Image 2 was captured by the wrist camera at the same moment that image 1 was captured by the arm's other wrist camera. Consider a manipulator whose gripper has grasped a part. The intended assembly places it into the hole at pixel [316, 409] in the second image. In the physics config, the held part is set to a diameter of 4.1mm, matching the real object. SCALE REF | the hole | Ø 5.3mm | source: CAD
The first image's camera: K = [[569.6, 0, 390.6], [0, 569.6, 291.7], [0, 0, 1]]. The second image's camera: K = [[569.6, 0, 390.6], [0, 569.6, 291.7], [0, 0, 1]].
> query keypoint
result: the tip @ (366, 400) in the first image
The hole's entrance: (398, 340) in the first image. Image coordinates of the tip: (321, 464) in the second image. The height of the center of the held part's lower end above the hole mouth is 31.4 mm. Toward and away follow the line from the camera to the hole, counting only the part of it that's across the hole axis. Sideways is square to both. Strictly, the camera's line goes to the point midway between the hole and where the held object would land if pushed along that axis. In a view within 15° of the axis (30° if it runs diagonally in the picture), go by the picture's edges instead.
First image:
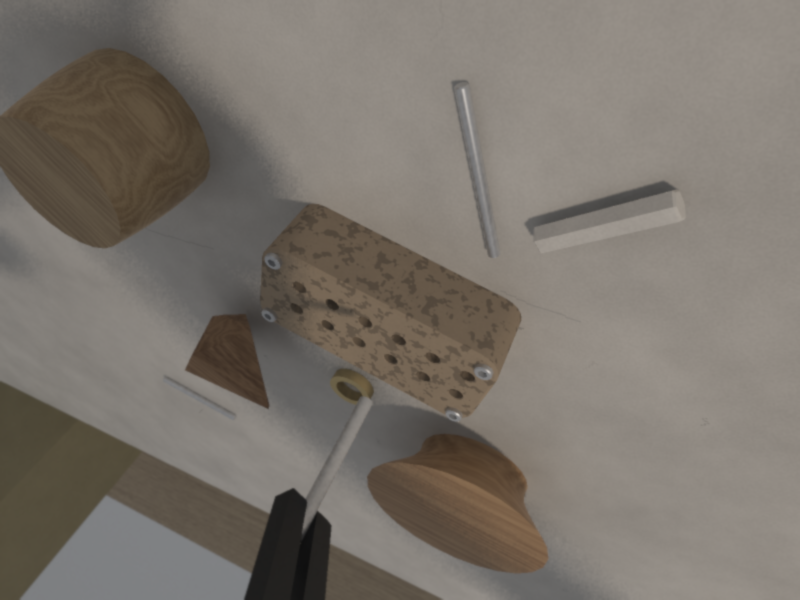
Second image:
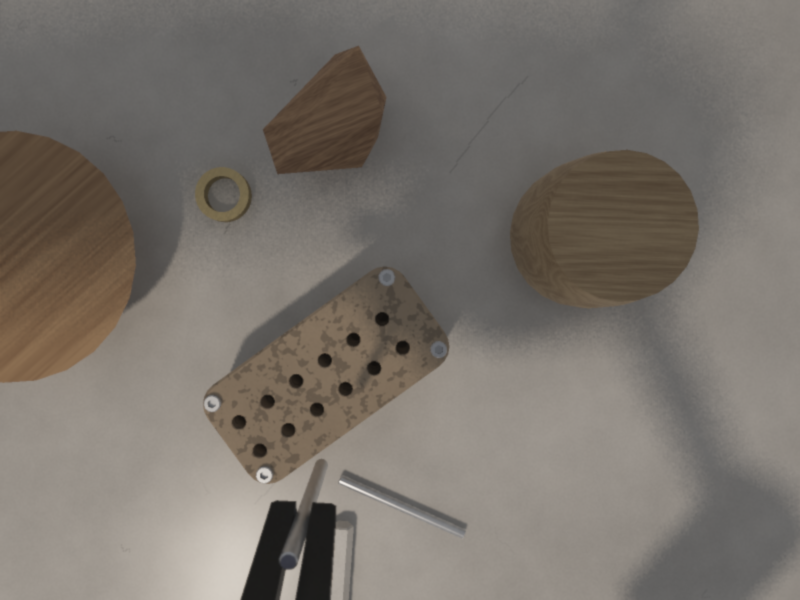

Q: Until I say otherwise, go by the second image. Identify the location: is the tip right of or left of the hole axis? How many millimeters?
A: right, 9.2 mm
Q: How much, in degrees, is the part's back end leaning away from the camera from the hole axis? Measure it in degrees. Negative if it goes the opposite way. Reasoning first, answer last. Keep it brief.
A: If it were straight, the part would be seen about 19° from end-on
It's seen about 22° from end-on
Its back end leans 22 - 19 = 3° away from the camera, so its tip points toward the camera
Answer: 3
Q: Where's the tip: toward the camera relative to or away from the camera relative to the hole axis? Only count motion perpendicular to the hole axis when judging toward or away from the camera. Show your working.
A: The second image: tip at (321, 464), hole at (316, 409)
The first image: tip at (366, 400), hole at (398, 340)
Let g be the gap along the axis, d the offset away from the second image's camera, and s the offset to the right in the second image
s ≈ 9.2 mm
In the second image it looks 13.9 mm out along the axis: 0.25 g + 0.96 d - 0.08 s = 13.9
In the first image it looks 19.5 mm out along the axis: 0.83 g - 0.31 d - 0.47 s = 19.5
Solving: g = 31.3 mm, d = 7.1 mm
Answer: away
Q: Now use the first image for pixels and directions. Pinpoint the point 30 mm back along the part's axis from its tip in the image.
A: (318, 491)
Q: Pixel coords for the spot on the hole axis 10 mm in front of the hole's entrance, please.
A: (385, 362)
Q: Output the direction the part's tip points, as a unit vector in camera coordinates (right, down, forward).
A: [0.39, -0.66, 0.65]
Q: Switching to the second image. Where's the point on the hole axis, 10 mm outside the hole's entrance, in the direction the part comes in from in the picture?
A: (313, 416)
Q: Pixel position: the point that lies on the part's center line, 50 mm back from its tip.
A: (293, 546)
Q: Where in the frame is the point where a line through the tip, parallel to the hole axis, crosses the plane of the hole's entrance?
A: (331, 437)
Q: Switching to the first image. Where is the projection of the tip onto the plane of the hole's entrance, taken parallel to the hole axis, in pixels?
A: (410, 324)
